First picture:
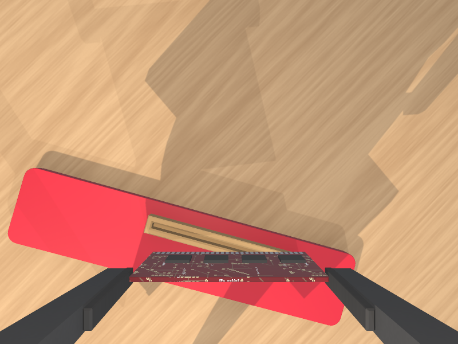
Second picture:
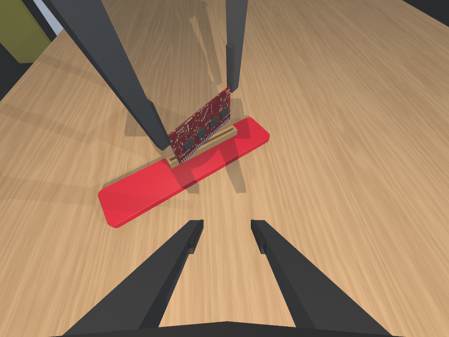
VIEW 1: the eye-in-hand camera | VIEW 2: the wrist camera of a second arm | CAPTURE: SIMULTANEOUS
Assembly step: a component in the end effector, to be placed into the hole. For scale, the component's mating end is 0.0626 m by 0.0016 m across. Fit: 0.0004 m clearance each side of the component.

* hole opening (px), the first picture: [224, 245]
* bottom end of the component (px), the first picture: [228, 253]
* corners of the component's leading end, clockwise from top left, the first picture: [155, 251], [302, 251], [302, 255], [155, 255]
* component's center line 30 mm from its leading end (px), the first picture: [228, 275]
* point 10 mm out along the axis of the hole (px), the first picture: [225, 250]
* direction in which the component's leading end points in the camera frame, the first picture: [0.00, 0.00, 1.00]
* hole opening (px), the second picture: [203, 142]
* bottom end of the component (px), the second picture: [206, 139]
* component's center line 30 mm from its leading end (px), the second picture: [201, 113]
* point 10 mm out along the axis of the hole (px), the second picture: [202, 134]
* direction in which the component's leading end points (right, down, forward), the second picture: [0.02, 0.50, 0.86]
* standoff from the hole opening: 4.1 mm
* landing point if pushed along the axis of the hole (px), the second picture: [206, 143]
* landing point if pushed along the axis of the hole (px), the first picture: [228, 251]

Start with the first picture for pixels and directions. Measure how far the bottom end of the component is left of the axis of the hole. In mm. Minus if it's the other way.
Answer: -1.8

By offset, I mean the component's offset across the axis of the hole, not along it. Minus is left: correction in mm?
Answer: -1.8 mm

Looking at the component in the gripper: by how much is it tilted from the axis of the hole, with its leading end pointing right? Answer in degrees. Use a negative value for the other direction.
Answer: +3

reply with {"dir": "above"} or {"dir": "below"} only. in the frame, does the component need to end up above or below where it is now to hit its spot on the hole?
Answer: {"dir": "above"}

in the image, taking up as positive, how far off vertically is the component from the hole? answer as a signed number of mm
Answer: -2.5 mm

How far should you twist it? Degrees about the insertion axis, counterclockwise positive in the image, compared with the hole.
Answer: -16

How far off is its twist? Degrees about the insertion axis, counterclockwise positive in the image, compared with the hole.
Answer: +16
